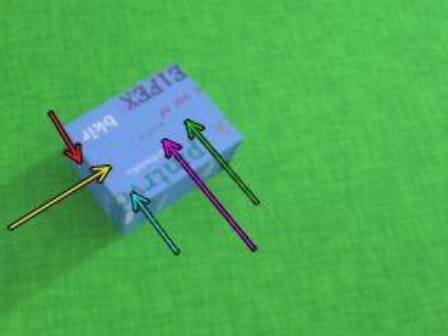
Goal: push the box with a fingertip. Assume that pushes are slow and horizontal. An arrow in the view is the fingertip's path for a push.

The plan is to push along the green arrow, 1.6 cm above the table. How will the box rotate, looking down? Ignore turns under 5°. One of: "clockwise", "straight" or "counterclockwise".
counterclockwise
